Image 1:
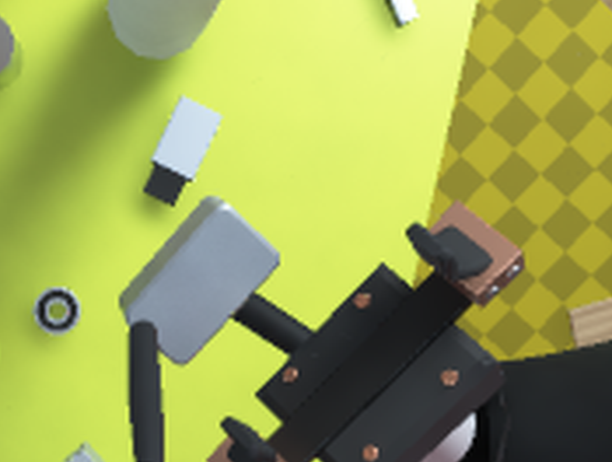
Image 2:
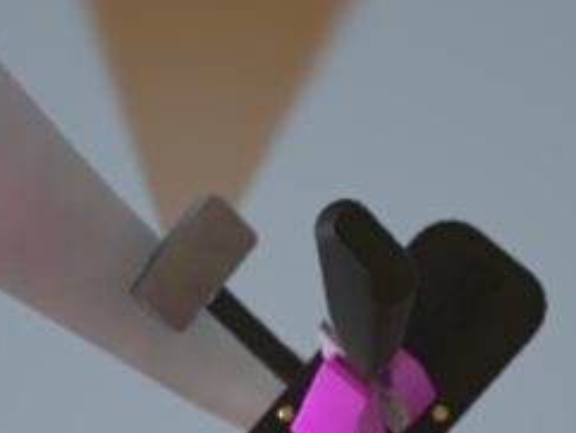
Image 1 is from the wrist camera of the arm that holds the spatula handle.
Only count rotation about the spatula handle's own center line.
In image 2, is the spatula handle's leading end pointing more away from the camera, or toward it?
Toward

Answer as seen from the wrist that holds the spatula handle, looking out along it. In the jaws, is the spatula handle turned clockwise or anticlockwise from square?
Anticlockwise
